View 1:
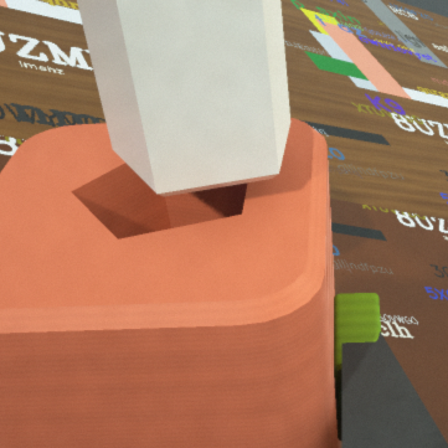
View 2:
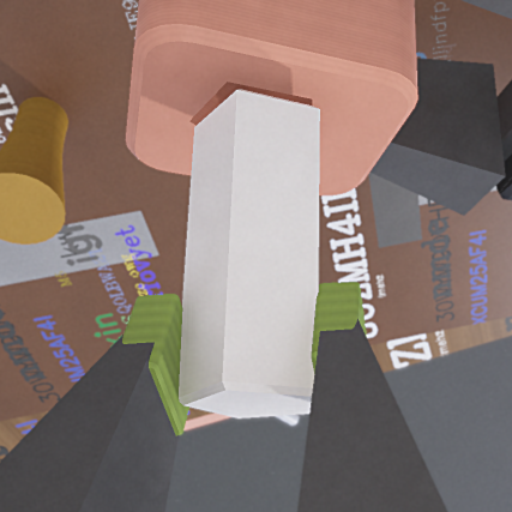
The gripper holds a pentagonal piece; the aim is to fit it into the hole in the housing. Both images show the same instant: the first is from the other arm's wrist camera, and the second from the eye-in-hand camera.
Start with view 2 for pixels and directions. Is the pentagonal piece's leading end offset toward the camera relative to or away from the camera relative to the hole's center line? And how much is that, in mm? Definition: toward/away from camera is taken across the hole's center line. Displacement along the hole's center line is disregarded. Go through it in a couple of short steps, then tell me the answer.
View 2: tip at (264, 125), hole at (258, 122)
View 1: tip at (208, 155), hole at (168, 187)
Let g be the gap along the axis, d the offset away from view 2's camera, and s the offset to the right in view 2
s ≈ 1.0 mm
In view 2 it looks 0.4 mm out along the axis: 0.84 g + 0.54 d = 0.4
In view 1 it looks 5.4 mm across the axis (right is positive): -1.0 d - 0.07 s = 5.4
Solving: g = 4.0 mm, d = -5.5 mm
Answer: toward, 5.5 mm
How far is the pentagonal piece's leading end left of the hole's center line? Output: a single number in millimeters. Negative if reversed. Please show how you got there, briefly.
Tip at (264, 125), hole at (258, 122)
Gap along the axis ≈ 4.0 mm
Pushed straight in, it lands at (265, 104)
Its miss has a component of 5.9 px right
Scale that way ≈ 5.82 px/mm
Offset = 5.9 / 5.82 = 1.0 mm
Answer: -1.0
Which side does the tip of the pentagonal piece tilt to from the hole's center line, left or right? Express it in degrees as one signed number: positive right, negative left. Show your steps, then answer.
Tip at (264, 125)
30 mm back along its center line: (258, 289)
If it were straight, that would be at (258, 289)
The difference has a component of 0.0 px right
At about 6.45 px/mm, that's 0.0 / 6.45 = 0.0 mm
Its tail end leans asin(0.0 / 30) = 0° that way
Answer: 0
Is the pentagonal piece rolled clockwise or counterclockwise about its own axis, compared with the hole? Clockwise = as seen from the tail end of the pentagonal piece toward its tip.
clockwise
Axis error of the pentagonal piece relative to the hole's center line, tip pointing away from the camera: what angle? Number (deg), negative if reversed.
0
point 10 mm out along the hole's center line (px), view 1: (152, 110)
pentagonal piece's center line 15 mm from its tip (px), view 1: (188, 27)
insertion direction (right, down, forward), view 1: [0.05, 0.77, 0.63]
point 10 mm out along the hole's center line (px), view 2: (256, 171)
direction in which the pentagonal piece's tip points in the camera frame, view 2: [-0.02, -0.95, 0.31]
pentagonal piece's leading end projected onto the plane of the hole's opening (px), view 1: (213, 185)
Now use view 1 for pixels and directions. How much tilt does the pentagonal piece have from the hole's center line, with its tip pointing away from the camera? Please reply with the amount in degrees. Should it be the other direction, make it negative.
0
